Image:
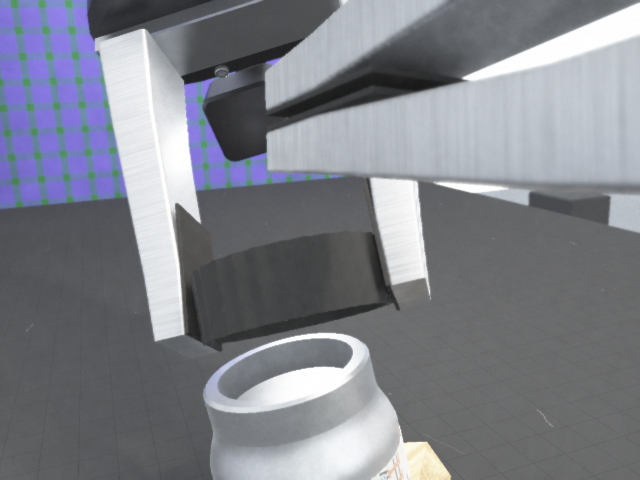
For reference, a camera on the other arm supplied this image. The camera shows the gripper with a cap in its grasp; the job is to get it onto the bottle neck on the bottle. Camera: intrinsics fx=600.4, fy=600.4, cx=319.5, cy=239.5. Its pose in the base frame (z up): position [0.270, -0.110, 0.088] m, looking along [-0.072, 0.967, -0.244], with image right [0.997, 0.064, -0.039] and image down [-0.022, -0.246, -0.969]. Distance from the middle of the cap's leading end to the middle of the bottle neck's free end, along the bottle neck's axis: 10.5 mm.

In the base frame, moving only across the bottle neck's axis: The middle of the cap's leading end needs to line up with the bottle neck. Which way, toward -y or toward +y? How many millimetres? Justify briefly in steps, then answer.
Move to the right ≈ -6.0 mm, along [0.96, 0.21, 0.18]
Move further from the camera ≈ 2.3 mm, along [-0.20, 0.98, -0.08]
y: -6.0 × 0.21 + 2.3 × 0.98 = 1.0 mm
=> +y, 1.0 mm

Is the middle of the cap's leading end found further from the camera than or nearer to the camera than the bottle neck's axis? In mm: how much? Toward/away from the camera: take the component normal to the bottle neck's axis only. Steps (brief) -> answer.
Leading end at (299, 323), bottle neck at (285, 366)
Gap along the axis ≈ 10.5 mm
Pushed straight on, it lands at (309, 363)
Its miss has a component of 3.4 px nearer to the camera
Scale that way ≈ 1.48 px/mm
Offset = 3.4 / 1.48 = 2.3 mm
=> nearer, 2.3 mm

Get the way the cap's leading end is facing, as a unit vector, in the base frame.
[0.21, -0.40, -0.89]

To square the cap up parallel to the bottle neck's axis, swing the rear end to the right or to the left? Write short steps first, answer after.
Leading end at (299, 323)
10 mm back along its center line: (290, 284)
If it were straight, that would be at (289, 285)
The difference has a component of 1.8 px to the right
At about 4.08 px/mm, that's 1.8 / 4.08 = 0.4 mm
Its rear end leans asin(0.4 / 10) = 2° that way, so its leading end points to the left
=> left

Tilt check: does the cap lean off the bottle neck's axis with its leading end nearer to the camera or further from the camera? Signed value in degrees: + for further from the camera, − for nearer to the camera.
-21

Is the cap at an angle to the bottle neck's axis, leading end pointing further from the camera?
no

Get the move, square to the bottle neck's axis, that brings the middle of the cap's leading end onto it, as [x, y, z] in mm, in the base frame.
[-6.2, 1.0, -1.3]

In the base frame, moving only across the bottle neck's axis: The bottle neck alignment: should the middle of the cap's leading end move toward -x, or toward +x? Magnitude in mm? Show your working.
Move to the right ≈ -6.0 mm, along [0.96, 0.21, 0.18]
Move further from the camera ≈ 2.3 mm, along [-0.20, 0.98, -0.08]
x: -6.0 × 0.96 + 2.3 × -0.2 = -6.2 mm
=> -x, 6.2 mm

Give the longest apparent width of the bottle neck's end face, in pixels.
164 px

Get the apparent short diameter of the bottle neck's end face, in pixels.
60 px

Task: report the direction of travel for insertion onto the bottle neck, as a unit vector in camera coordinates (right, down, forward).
[0.23, 0.96, 0.18]

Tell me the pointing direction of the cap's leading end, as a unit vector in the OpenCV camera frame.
[0.22, 0.96, -0.19]
